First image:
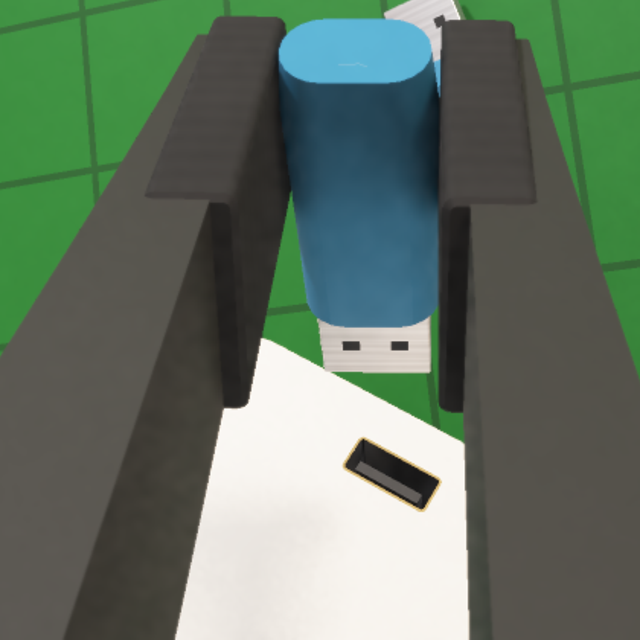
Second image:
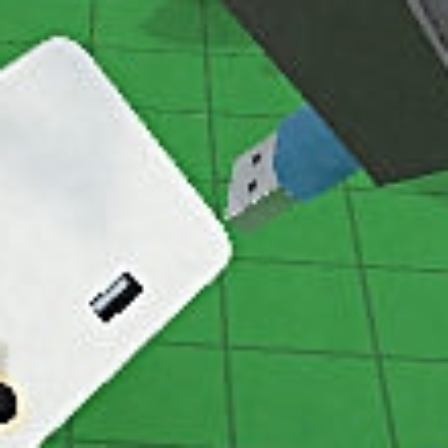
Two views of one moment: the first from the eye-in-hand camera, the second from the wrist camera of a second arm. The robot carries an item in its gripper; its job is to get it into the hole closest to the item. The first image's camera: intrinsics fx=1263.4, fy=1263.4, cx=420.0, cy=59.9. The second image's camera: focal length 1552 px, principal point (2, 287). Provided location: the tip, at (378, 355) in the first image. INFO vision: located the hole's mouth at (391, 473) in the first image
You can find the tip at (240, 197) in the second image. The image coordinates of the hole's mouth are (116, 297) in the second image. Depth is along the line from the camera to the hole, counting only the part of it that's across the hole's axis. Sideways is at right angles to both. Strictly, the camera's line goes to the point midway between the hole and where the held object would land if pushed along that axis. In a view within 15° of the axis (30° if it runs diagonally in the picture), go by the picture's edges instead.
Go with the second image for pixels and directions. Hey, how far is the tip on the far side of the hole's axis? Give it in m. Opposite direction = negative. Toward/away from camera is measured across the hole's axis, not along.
-0.0002

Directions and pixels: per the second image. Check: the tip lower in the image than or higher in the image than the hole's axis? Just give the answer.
Higher

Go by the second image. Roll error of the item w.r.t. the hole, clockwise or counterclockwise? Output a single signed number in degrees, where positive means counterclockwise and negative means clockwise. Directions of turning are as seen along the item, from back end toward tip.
29

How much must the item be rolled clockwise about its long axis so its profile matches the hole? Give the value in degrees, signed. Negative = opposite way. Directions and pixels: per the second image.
29

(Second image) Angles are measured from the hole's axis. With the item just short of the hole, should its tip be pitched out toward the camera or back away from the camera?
Back away from the camera

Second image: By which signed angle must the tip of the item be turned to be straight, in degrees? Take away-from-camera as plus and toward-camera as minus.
+2°

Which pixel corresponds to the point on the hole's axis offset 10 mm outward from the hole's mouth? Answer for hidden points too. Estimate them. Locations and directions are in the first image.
(390, 438)

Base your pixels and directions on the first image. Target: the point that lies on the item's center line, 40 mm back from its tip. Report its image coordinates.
(360, 120)

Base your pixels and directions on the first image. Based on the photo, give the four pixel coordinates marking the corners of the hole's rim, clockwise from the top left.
(362, 438), (440, 480), (422, 510), (343, 466)

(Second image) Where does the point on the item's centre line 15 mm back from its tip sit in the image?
(310, 151)

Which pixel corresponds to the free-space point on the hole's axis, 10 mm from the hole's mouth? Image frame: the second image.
(152, 273)

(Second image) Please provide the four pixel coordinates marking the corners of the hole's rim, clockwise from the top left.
(87, 303), (127, 268), (145, 290), (105, 326)

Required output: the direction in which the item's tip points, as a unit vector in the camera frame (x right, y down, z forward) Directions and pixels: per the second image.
[-0.55, 0.40, 0.74]

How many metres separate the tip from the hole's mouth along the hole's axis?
0.0340 m

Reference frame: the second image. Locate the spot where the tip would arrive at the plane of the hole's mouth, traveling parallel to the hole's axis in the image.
(108, 286)

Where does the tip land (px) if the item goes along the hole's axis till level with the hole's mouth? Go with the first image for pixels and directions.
(382, 487)

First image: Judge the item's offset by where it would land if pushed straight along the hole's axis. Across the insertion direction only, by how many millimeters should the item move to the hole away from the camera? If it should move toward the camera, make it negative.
+1.9 mm

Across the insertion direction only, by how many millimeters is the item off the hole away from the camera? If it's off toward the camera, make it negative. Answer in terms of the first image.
-1.9 mm
